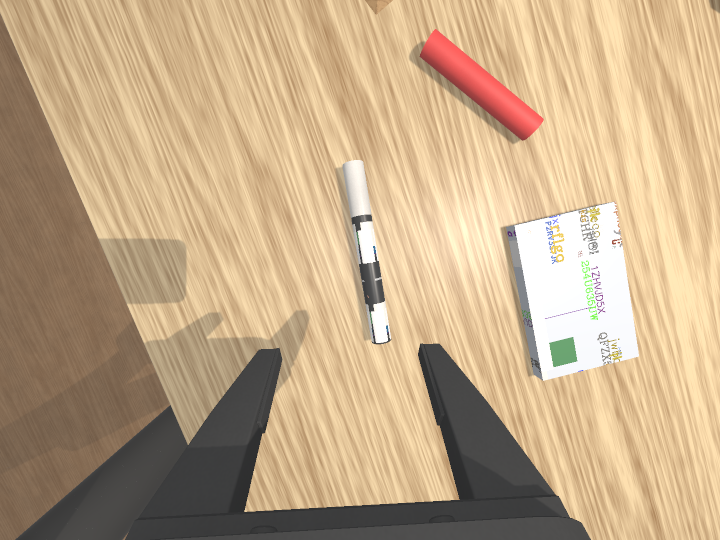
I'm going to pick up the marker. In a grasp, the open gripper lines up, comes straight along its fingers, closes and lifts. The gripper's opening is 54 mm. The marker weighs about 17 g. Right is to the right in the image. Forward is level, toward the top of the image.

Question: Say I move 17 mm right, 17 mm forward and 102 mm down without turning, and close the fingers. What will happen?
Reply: It's held firmly, and lifts cleanly.

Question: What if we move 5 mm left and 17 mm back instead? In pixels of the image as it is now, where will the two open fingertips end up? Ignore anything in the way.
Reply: (270, 394) and (406, 389)

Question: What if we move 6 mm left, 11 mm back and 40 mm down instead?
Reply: (289, 343) and (388, 340)

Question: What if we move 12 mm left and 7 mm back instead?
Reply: (249, 370) and (387, 365)

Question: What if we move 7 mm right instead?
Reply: (298, 353) and (435, 348)

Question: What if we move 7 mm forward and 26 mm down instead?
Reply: (294, 318) and (404, 315)

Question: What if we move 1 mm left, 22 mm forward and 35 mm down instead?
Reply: (295, 284) and (399, 282)

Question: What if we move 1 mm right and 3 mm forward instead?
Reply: (282, 345) and (420, 341)
